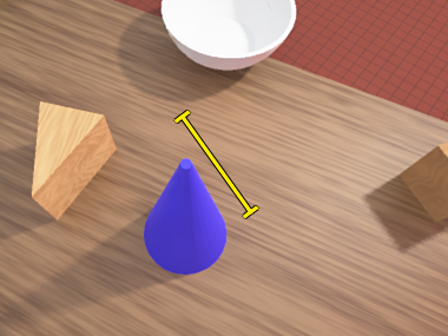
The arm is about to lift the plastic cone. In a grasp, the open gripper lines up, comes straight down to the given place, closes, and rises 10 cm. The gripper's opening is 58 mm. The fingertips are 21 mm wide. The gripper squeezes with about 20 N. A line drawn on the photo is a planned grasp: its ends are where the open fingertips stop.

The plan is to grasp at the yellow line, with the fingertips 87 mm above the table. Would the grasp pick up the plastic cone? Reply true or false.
false
